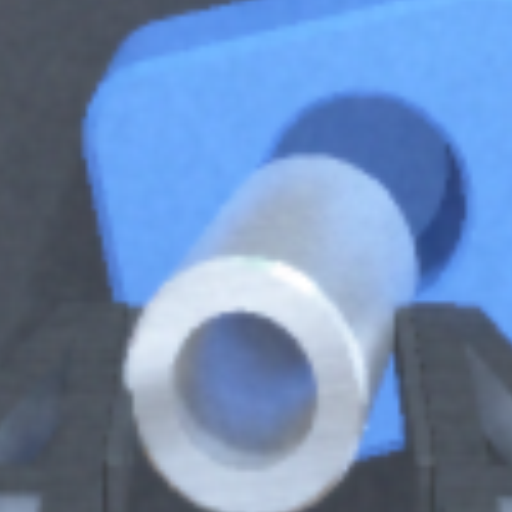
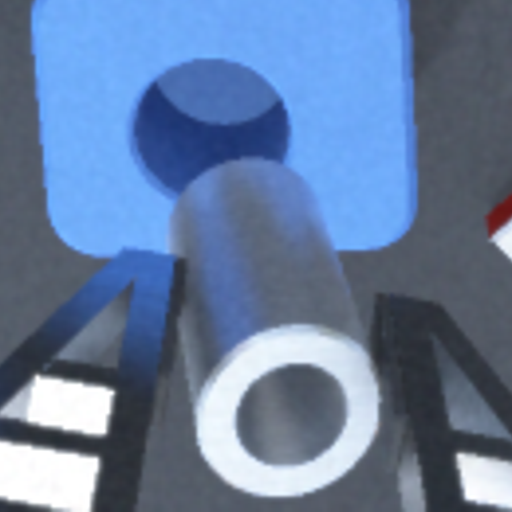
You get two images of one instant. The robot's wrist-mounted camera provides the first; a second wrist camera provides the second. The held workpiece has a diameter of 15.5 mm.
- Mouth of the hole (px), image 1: (363, 205)
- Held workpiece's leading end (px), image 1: (314, 262)
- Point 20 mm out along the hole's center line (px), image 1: (376, 269)
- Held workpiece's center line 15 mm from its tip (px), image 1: (275, 331)
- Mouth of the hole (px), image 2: (211, 133)
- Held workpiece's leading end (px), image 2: (245, 231)
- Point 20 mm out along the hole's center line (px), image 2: (196, 246)
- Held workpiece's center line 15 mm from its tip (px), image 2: (270, 331)
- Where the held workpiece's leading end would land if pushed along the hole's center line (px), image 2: (253, 138)
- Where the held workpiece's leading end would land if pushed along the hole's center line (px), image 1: (309, 209)
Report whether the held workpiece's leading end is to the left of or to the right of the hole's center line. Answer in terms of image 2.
Right
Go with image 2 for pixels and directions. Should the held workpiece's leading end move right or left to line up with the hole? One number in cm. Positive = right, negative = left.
-0.46
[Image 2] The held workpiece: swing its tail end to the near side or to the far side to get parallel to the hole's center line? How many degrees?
Far side, 2°
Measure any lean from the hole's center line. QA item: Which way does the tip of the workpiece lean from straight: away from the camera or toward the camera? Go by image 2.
The tip leans 2° away from the camera.
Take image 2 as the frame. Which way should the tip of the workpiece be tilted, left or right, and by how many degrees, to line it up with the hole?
Right, 11 degrees
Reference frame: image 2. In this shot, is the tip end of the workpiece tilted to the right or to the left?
It's tilted to the left.
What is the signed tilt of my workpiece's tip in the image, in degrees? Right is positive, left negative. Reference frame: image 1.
11°
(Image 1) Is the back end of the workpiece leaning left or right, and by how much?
Left, 11°
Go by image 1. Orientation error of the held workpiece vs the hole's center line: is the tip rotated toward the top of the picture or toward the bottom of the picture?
Up
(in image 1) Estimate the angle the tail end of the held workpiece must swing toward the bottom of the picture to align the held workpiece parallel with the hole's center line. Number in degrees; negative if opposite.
-3
